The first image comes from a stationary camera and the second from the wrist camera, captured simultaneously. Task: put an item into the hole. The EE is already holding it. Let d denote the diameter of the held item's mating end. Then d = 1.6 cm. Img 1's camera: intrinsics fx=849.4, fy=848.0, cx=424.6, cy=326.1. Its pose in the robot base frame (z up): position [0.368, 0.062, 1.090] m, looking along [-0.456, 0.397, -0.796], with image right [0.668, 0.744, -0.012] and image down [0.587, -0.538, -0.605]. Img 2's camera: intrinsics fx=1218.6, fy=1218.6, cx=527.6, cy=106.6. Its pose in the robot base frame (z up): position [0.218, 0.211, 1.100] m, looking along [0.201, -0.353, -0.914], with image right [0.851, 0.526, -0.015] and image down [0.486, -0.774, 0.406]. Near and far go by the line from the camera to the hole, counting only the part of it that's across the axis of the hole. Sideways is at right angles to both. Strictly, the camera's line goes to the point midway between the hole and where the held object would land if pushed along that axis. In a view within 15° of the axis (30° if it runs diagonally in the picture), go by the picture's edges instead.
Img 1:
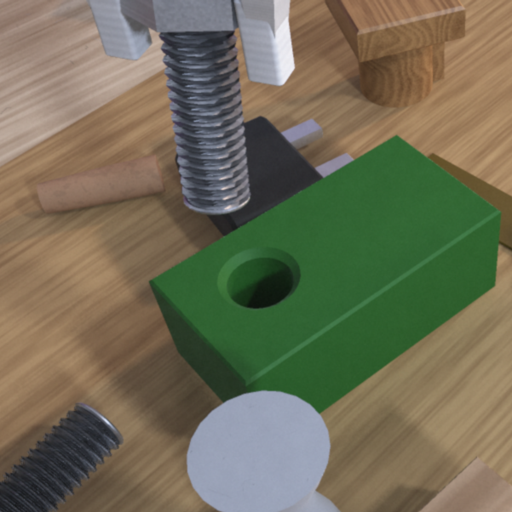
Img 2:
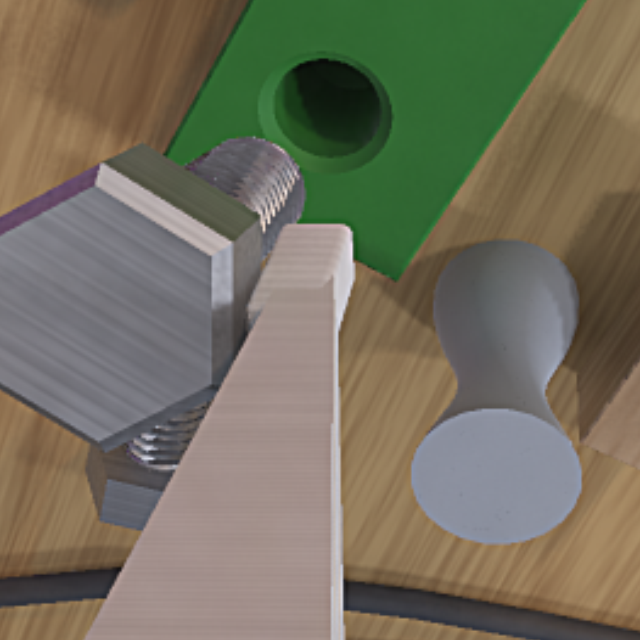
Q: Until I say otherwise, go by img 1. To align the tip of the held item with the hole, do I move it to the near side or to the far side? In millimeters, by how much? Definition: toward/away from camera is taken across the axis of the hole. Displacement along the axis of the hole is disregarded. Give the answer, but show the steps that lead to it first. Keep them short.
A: Img 1: leading end at (217,199), hole at (259,277)
Img 2: leading end at (251,190), hole at (325,114)
Let g be the gap along the axis, d the offset away from img 1's camera, and s the offset to the right in img 1
s ≈ -4.8 mm
In img 1 it looks 20.1 mm out along the axis: 0.67 g + 0.74 d + 0.01 s = 20.1
In img 2 it looks 13.7 mm out along the axis: 0.44 g - 0.47 d - 0.76 s = 13.7
Solving: g = 26.4 mm, d = 3.3 mm
Answer: 3.3 mm to the near side
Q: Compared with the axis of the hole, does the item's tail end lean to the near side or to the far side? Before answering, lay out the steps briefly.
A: Leading end at (217,199)
30 mm back along its center line: (203,76)
If it were straight, that would be at (187,95)
The difference has a component of 20.3 px to the far side
At about 2.88 px/mm, that's 20.3 / 2.88 = 7.0 mm
Its tail end leans asin(7.0 / 30) = 13° that way, so its leading end points to the near side
Answer: far side
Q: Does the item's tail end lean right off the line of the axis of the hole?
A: yes
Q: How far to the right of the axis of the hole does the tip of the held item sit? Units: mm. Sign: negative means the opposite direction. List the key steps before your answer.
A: Leading end at (217,199), hole at (259,277)
Gap along the axis ≈ 26.3 mm
Pushed straight in, it lands at (238,272)
Its miss has a component of 18.9 px left
Scale that way ≈ 3.91 px/mm
Offset = 18.9 / 3.91 = 4.8 mm
Answer: -4.8
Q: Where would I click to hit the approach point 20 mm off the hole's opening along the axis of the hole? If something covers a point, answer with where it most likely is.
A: (245,223)
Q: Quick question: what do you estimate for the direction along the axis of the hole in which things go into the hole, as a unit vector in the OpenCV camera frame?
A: [0.01, 0.60, 0.80]
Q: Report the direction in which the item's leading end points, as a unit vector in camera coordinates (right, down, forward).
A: [-0.05, 0.79, 0.61]
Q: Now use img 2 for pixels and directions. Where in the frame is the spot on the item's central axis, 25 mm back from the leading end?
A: (197,234)
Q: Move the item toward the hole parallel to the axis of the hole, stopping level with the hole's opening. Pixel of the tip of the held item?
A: (288,113)
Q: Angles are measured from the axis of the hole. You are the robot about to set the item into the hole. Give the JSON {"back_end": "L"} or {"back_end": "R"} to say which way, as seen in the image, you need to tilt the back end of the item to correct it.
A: {"back_end": "R"}
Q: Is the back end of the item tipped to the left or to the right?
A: left
